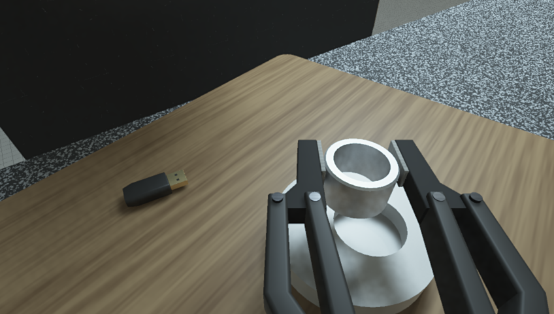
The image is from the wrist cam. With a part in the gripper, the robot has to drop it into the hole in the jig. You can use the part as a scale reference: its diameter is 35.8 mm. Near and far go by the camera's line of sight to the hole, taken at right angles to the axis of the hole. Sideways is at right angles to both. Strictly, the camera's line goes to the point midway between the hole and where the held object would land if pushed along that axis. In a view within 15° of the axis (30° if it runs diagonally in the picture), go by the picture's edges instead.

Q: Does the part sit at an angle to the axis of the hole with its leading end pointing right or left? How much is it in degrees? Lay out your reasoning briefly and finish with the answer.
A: Leading end at (352, 190)
20 mm back along its center line: (361, 162)
If it were straight, that would be at (359, 162)
The difference has a component of 1.4 px right
At about 2.17 px/mm, that's 1.4 / 2.17 = 0.6 mm
Its back end leans asin(0.6 / 20) = 2° that way, so its leading end points left
So: 2° left
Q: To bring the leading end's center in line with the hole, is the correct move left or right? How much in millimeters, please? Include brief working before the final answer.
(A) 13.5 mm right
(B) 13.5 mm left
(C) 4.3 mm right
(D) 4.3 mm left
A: Leading end at (352, 190), hole at (369, 223)
Gap along the axis ≈ 23.4 mm
Pushed straight in, it lands at (345, 217)
Its miss has a component of 24.8 px left
Scale that way ≈ 1.84 px/mm
Offset = 24.8 / 1.84 = 13.5 mm
So: A
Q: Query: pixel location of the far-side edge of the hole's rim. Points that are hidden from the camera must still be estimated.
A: (376, 197)
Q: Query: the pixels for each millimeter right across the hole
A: 1.9
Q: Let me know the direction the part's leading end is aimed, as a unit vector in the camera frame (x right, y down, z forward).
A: [-0.04, 0.74, 0.67]
